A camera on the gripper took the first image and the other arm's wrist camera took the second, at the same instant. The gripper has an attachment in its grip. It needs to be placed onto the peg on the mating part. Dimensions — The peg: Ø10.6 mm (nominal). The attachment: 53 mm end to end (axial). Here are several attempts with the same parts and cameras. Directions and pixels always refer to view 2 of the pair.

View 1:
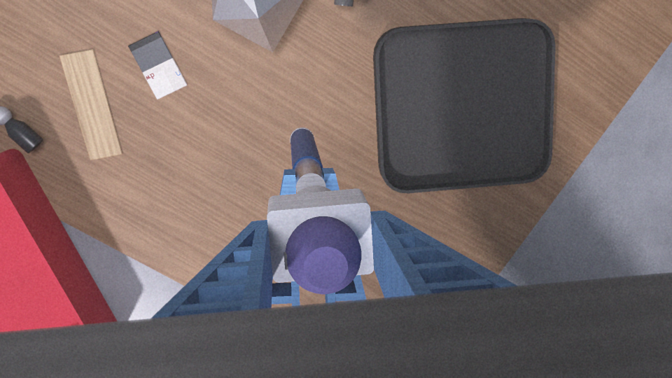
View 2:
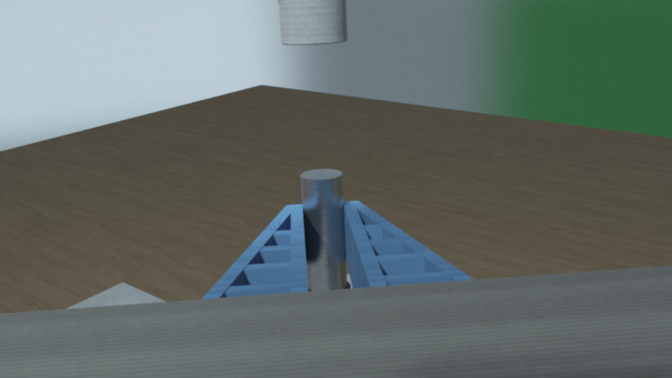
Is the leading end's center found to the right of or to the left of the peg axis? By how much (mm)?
0.0 mm
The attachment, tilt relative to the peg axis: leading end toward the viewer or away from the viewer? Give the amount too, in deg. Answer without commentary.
0 degrees
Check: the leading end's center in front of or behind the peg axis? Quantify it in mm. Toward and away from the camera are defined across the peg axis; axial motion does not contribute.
0.0 mm
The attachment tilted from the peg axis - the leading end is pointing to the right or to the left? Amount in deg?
0 degrees
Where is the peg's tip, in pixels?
(321, 174)

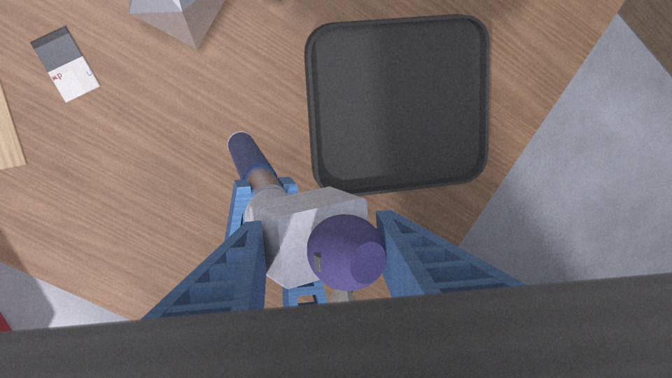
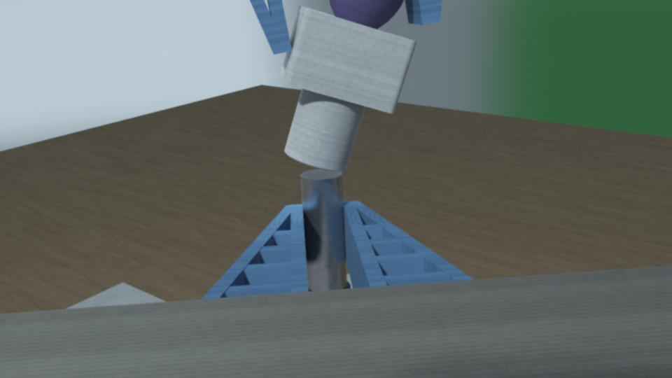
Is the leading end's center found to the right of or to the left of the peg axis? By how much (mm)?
left, 1.3 mm
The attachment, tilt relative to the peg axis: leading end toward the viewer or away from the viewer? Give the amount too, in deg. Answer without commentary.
0 degrees
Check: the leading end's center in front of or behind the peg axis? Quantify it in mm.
in front, 3.1 mm
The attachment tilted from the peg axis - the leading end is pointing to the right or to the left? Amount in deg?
left, 19 degrees
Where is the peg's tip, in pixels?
(321, 174)

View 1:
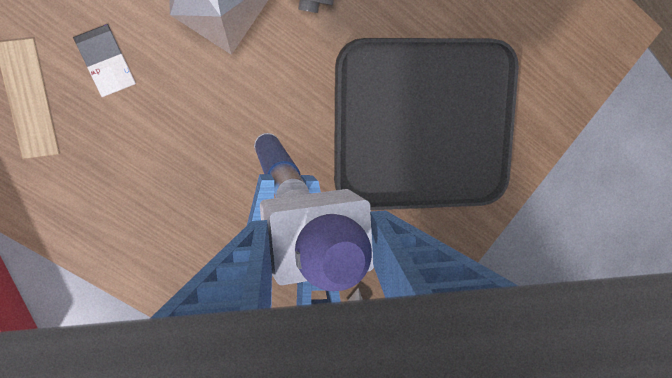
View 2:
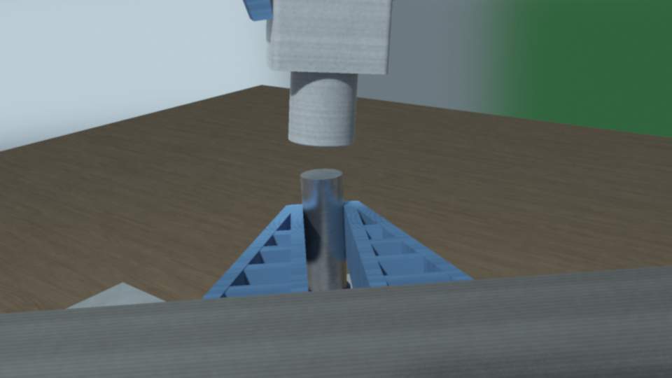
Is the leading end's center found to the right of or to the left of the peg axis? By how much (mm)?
right, 0.4 mm
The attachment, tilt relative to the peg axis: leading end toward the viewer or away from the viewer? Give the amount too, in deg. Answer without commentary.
toward, 2 degrees
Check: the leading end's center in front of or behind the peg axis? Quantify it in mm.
in front, 4.2 mm
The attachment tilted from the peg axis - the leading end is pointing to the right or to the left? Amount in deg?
left, 5 degrees
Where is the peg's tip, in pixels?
(321, 174)

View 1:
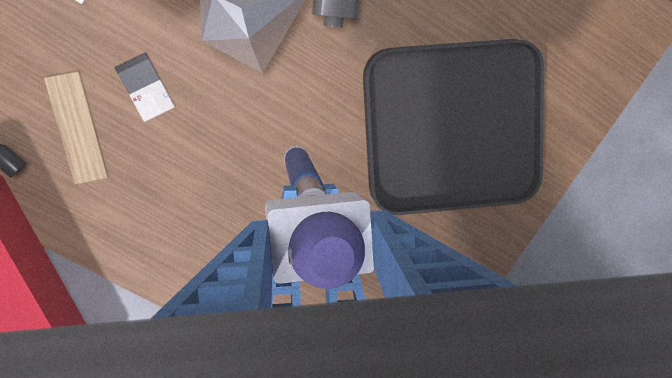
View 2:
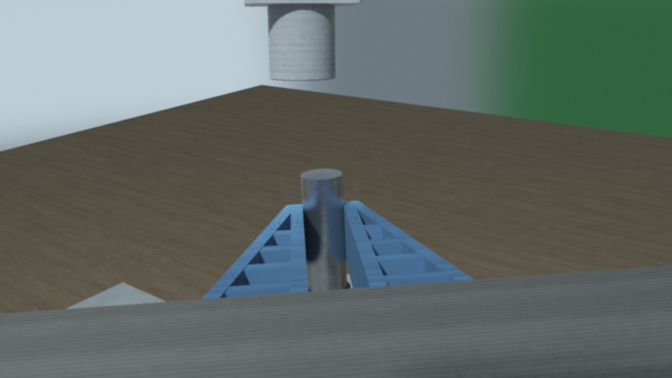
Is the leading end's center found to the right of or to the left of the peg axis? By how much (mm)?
left, 3.3 mm
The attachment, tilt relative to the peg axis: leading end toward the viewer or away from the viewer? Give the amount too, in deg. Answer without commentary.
toward, 3 degrees
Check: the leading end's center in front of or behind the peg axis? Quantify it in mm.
in front, 0.3 mm
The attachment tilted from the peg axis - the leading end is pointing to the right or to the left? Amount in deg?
left, 2 degrees
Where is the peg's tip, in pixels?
(321, 174)

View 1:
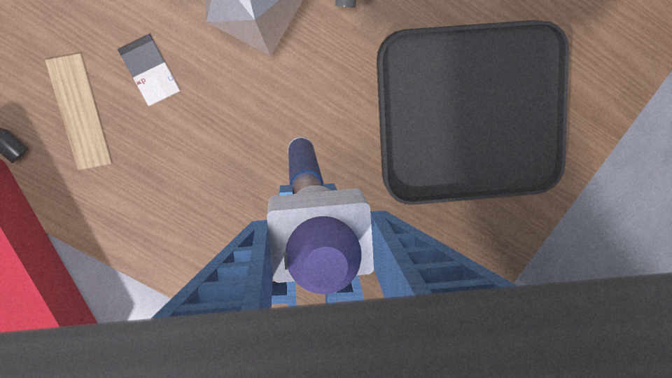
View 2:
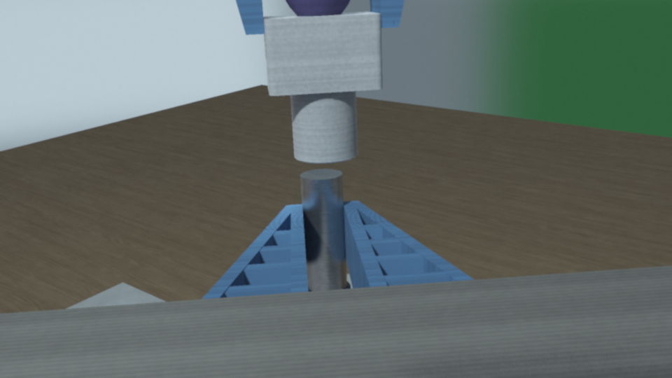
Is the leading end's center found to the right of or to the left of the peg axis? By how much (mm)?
right, 1.4 mm
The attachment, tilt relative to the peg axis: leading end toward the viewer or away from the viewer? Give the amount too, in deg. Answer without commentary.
0 degrees
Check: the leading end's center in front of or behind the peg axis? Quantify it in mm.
behind, 0.1 mm
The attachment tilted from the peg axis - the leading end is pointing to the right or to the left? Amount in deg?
0 degrees
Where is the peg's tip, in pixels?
(321, 174)

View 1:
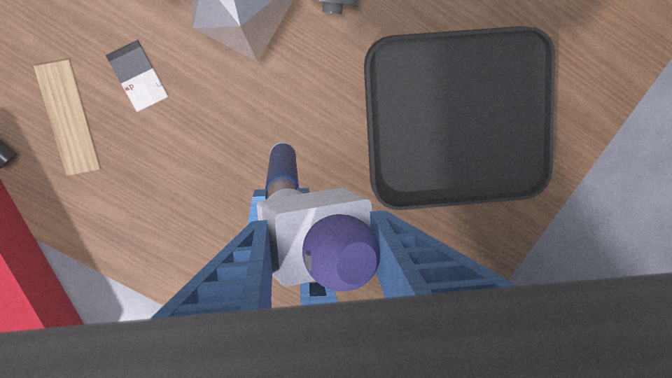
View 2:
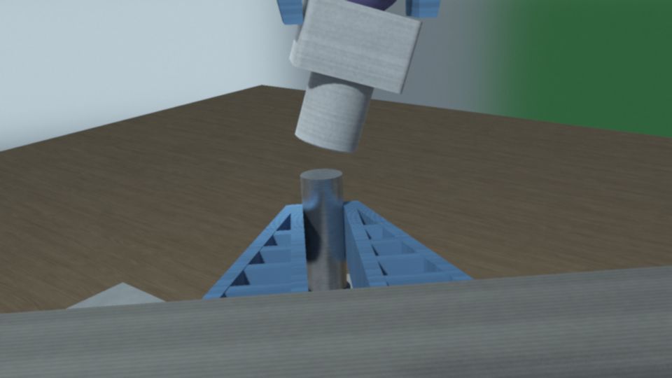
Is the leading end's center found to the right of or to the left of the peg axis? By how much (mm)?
right, 1.5 mm
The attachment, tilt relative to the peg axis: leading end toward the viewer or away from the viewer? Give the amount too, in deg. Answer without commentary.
toward, 1 degree
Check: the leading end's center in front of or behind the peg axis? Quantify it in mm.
behind, 0.9 mm
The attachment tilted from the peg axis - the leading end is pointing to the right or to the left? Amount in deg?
left, 18 degrees
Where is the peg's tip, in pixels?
(321, 174)
